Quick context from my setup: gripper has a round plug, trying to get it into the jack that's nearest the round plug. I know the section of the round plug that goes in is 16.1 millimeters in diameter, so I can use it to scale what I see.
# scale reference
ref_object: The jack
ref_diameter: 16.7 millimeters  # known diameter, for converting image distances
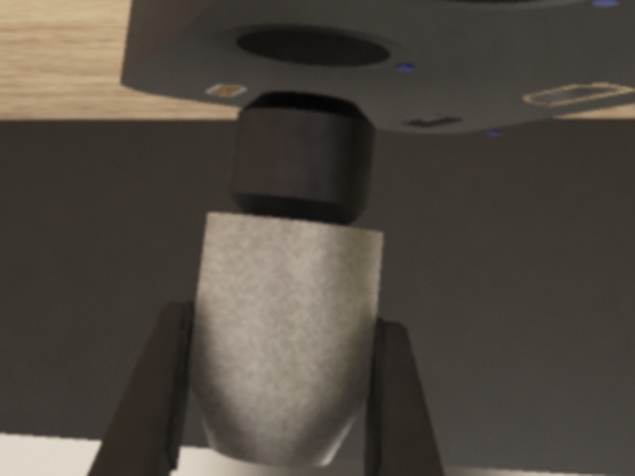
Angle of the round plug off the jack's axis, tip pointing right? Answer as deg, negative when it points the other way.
1
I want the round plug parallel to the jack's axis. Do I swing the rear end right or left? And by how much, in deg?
Right, 1 degree
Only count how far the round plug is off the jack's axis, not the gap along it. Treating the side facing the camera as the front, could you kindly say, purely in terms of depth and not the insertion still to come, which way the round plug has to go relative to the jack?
Toward the front
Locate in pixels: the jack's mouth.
[313, 49]
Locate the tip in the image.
[308, 100]
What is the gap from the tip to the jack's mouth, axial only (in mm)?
4.2 mm
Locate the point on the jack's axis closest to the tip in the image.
[309, 87]
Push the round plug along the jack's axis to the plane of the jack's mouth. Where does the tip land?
[311, 65]
